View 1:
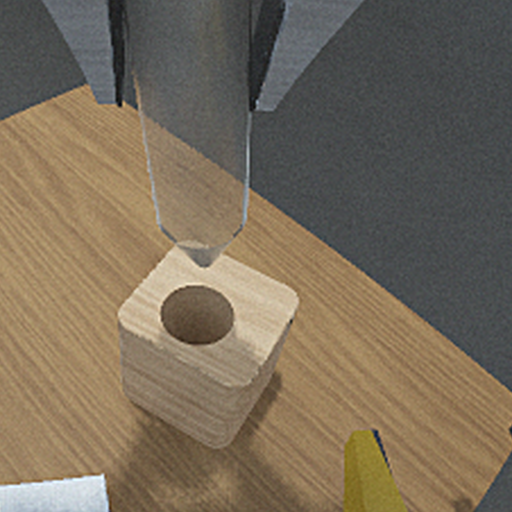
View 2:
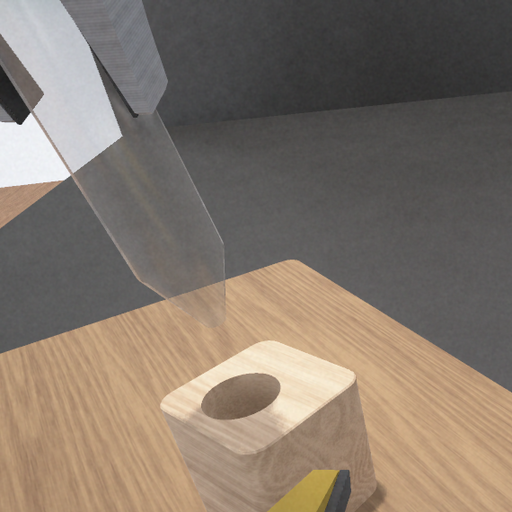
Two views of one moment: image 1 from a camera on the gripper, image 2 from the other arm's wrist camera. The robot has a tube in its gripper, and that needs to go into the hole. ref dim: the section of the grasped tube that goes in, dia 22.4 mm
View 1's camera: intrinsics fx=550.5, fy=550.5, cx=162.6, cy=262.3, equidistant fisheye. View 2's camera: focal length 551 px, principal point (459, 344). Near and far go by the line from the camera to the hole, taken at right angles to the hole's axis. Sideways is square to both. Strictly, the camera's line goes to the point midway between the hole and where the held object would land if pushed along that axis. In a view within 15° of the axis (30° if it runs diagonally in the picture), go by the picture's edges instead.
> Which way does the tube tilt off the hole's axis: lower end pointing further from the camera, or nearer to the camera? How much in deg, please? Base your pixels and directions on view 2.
Further, 1°
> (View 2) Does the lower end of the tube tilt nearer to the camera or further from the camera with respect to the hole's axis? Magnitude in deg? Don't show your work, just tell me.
Further, 1°
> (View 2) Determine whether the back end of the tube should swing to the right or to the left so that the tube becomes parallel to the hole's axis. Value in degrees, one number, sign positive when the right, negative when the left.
9
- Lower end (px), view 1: (204, 259)
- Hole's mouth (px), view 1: (197, 314)
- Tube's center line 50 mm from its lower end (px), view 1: (195, 117)
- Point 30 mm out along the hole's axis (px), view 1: (206, 248)
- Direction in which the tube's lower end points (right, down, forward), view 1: [0.09, 0.58, 0.81]
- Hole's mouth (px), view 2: (241, 395)
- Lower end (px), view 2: (216, 321)
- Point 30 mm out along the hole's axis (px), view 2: (211, 308)
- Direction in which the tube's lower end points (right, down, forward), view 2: [0.19, 0.77, 0.61]
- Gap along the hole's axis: 26 mm
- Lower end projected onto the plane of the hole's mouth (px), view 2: (241, 395)
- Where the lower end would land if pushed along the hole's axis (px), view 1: (197, 314)
